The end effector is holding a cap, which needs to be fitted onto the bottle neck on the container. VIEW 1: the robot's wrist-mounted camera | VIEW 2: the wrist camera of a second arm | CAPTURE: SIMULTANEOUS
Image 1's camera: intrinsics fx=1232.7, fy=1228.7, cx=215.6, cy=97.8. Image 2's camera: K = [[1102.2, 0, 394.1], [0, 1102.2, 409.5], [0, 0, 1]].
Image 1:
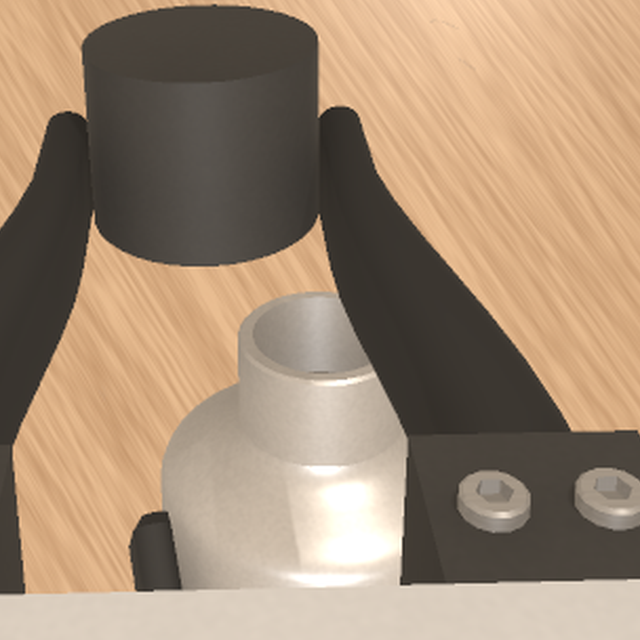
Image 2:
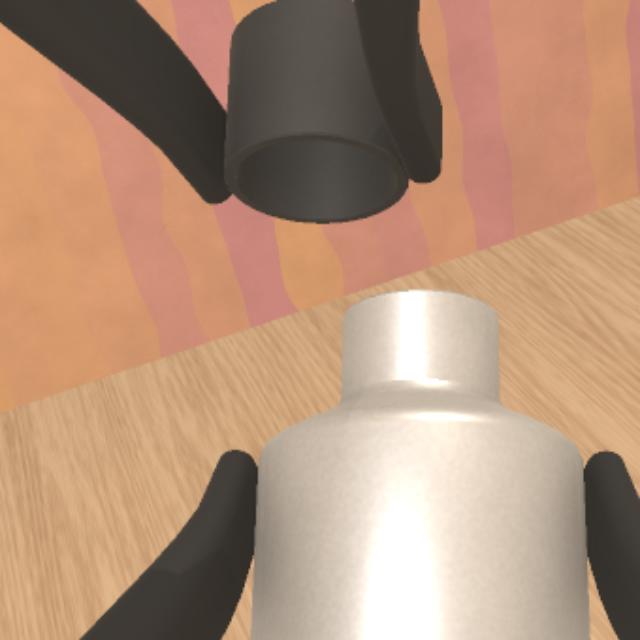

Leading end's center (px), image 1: (206, 212)
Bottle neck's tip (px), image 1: (321, 333)
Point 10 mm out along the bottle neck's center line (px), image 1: (322, 269)
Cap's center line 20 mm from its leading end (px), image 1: (200, 64)
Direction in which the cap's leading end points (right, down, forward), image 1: [0.03, 0.93, 0.37]
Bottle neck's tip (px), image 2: (420, 318)
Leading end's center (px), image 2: (316, 182)
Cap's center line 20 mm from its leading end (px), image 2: (319, 69)
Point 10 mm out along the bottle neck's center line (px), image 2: (420, 256)
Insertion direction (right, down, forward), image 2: [-0.01, 0.96, -0.29]
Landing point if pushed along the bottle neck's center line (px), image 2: (312, 314)
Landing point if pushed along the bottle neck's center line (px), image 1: (210, 357)
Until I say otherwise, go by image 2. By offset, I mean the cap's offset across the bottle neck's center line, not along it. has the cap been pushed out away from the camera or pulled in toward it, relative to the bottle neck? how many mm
pulled in toward the camera, 0.8 mm
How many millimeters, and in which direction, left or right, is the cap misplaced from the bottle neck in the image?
16.0 mm, left
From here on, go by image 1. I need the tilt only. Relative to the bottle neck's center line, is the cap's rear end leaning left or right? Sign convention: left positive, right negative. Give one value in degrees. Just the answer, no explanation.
+1
